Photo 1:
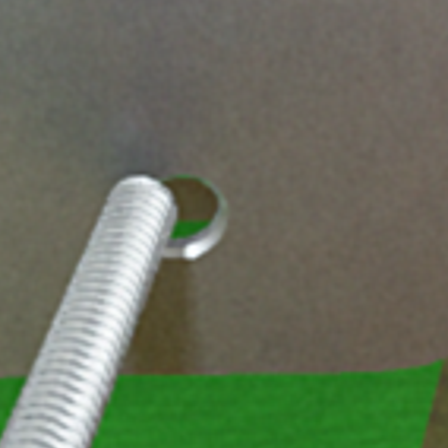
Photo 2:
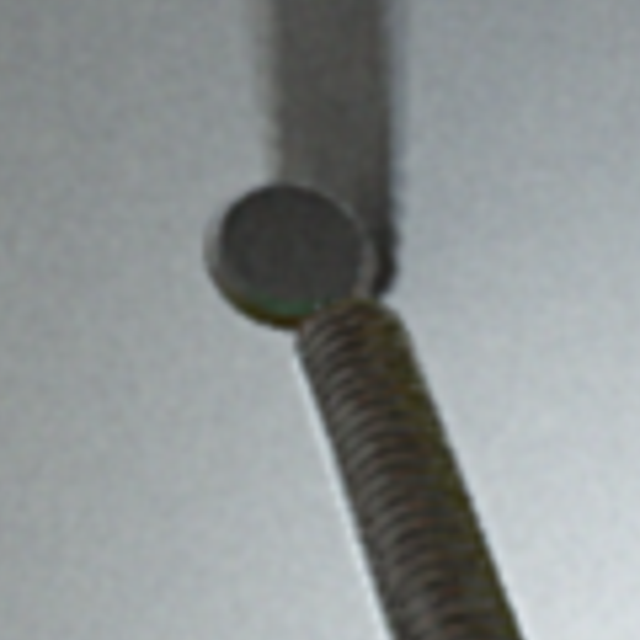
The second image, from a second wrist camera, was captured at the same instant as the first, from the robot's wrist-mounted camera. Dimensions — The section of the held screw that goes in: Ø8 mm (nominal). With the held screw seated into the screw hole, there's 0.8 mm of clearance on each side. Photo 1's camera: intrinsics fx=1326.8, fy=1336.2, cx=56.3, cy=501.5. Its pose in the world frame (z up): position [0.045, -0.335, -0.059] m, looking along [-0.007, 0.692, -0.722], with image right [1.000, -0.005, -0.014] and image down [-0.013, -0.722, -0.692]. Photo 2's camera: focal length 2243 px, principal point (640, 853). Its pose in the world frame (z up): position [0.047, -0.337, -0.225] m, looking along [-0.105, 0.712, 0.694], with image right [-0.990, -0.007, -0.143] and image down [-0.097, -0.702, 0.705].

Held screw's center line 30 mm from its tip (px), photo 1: (72, 378)
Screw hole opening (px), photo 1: (179, 217)
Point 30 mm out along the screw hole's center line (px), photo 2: (232, 534)
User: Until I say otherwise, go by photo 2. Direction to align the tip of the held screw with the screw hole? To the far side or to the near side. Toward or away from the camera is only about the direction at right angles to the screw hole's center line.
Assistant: Near side
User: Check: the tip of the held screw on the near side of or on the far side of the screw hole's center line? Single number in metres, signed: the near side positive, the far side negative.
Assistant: -0.0033
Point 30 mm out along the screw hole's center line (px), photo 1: (200, 391)
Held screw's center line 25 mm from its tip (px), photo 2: (433, 583)
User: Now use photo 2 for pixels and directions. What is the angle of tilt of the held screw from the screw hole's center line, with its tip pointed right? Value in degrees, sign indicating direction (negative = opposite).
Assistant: -16
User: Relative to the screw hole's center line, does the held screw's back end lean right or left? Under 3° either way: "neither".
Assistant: Right
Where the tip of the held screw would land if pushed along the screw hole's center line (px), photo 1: (141, 189)
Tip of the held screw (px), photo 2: (350, 344)
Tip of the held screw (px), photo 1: (143, 207)
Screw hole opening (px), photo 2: (289, 257)
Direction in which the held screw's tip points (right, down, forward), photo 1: [0.27, -0.70, 0.67]
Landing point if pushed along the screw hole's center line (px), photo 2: (355, 316)
